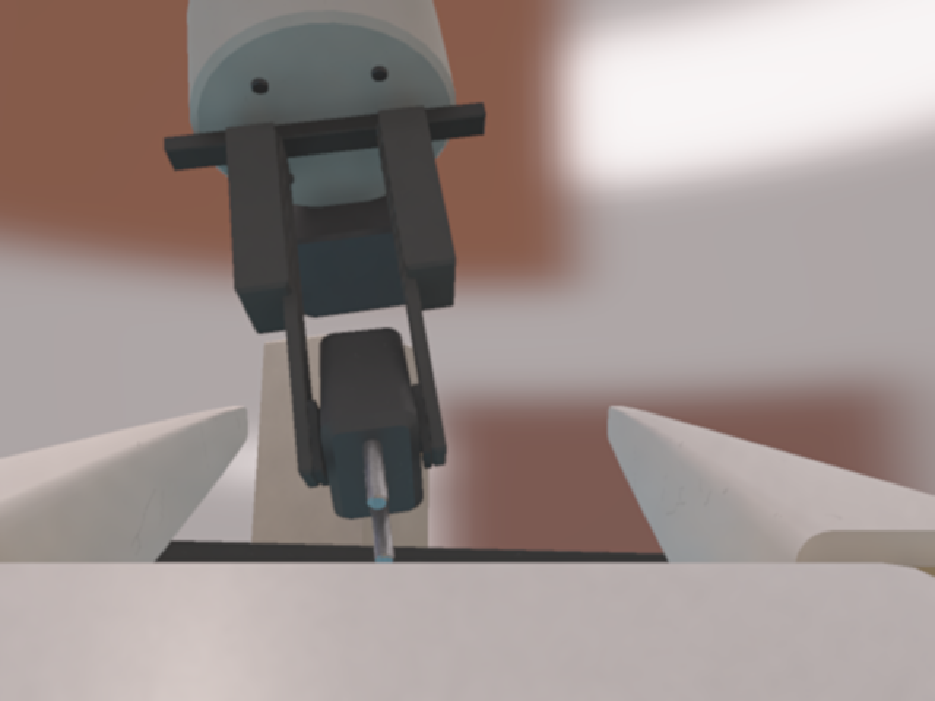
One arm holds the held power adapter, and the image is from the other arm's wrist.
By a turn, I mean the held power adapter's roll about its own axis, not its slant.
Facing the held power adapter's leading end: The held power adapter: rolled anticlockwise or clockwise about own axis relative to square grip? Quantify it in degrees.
clockwise, 3 deg

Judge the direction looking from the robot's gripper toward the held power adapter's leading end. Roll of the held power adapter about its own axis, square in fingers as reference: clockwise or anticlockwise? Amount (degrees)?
anticlockwise, 3 deg
